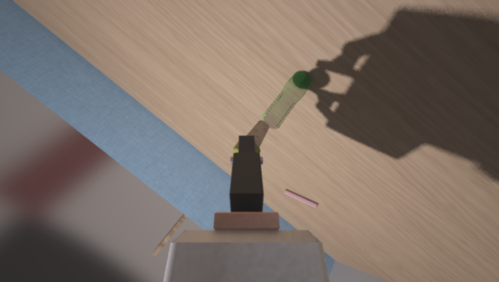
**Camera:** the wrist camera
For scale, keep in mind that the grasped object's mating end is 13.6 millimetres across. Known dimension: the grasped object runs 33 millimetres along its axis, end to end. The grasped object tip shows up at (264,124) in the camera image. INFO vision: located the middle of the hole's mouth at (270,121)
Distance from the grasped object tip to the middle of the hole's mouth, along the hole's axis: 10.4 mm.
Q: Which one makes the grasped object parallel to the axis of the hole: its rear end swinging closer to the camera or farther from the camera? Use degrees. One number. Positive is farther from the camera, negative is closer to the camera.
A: -6
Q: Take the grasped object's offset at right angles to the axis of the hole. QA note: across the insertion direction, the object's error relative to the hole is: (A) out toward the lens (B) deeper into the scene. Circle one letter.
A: A
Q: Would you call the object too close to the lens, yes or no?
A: Yes
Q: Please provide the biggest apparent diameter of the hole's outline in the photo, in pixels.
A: 16 px
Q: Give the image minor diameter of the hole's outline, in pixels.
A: 9 px
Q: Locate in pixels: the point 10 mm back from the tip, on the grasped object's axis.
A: (257,133)
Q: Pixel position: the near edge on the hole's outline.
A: (273,117)
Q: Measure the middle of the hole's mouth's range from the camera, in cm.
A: 16.0 cm
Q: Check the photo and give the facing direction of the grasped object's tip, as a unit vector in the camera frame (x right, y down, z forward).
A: [0.53, -0.78, 0.33]
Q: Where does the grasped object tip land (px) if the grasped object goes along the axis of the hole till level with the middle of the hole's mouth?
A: (270,116)
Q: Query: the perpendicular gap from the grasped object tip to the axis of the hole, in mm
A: 7 mm
